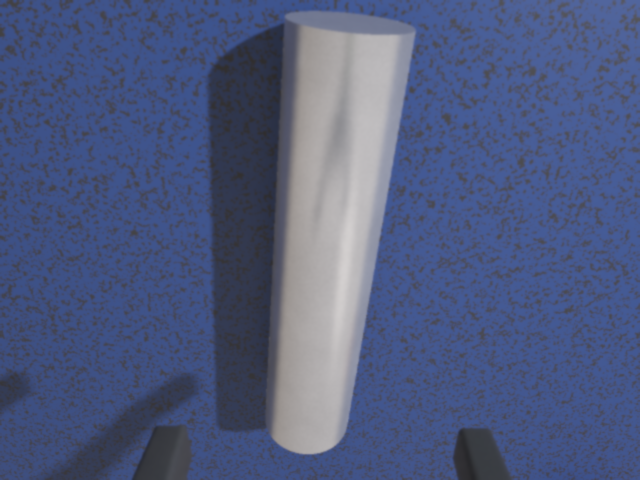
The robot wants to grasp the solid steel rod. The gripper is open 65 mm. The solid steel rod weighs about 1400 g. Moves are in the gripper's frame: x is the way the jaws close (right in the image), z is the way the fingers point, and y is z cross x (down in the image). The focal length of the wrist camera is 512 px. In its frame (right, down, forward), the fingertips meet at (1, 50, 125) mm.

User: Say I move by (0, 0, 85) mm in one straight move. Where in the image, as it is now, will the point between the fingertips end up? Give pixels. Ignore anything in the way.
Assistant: (323, 255)

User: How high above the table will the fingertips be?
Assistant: 8 mm

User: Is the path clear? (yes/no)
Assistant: yes
